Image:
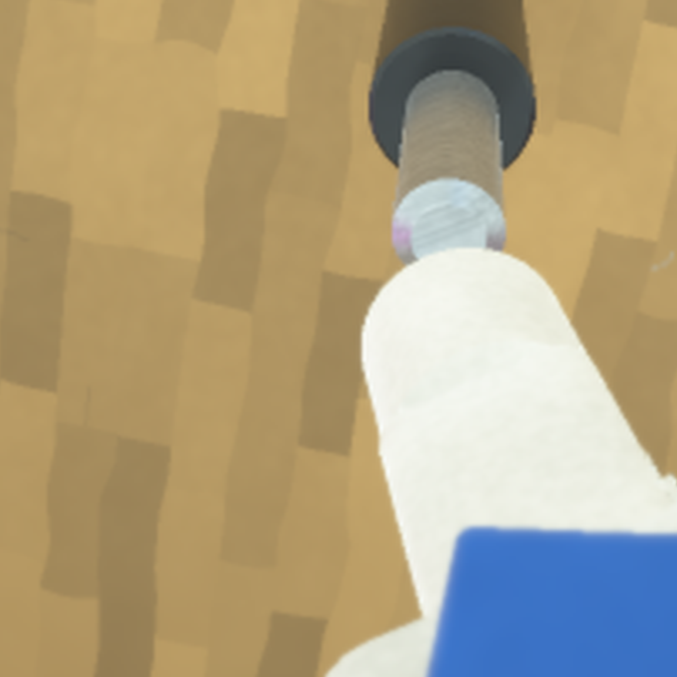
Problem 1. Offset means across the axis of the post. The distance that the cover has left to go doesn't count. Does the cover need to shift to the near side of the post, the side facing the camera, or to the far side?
far
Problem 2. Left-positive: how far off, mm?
-1 mm
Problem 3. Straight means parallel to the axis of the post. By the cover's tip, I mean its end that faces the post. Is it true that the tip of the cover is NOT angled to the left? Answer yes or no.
no
